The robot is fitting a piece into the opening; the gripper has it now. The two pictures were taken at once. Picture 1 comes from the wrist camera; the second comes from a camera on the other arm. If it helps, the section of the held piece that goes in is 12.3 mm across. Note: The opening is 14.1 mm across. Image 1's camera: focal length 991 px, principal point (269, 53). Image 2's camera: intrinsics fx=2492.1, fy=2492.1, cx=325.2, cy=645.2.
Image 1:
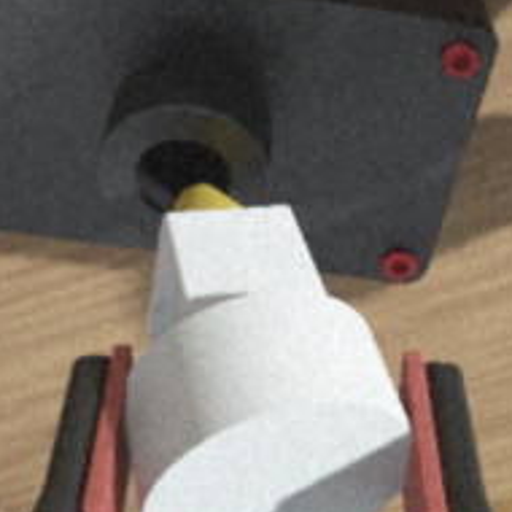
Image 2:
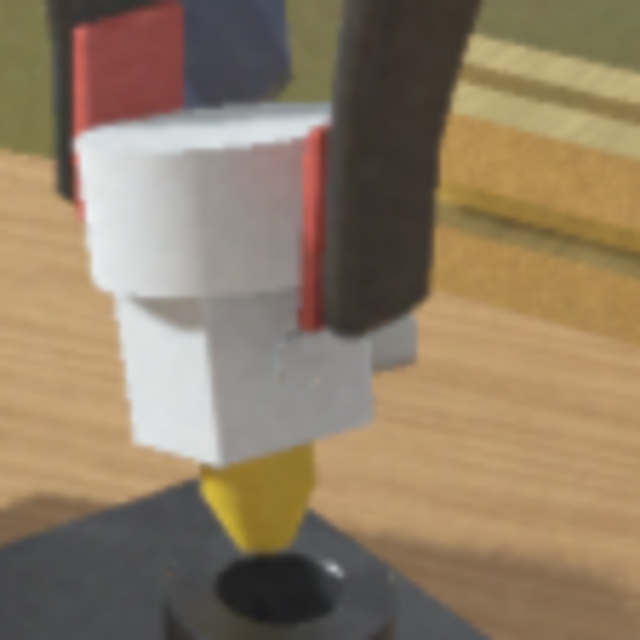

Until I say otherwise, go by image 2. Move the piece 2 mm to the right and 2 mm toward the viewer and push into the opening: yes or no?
No. Tilt the piece's tail end 7° to the right and 15° toward the viewer, pivoting on its leading end. Then make that move, and push it straight in.
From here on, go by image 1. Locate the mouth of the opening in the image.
(182, 180)
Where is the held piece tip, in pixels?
(197, 200)
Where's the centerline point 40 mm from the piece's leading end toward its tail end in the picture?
(271, 453)
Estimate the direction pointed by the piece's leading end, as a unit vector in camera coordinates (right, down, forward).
[-0.26, -0.58, 0.77]
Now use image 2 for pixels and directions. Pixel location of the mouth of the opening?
(280, 587)
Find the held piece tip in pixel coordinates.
(265, 543)
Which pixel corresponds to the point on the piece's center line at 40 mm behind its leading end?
(229, 171)
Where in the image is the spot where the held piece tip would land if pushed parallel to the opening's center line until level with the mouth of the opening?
(264, 577)
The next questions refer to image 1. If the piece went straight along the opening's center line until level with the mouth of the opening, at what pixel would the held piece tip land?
(200, 181)
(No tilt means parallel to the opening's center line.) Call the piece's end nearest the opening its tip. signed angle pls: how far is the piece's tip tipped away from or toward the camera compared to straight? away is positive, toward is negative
-4°
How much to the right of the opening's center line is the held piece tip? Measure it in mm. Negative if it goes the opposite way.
3
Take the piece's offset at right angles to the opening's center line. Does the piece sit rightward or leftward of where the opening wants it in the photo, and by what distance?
Rightward, 3 mm
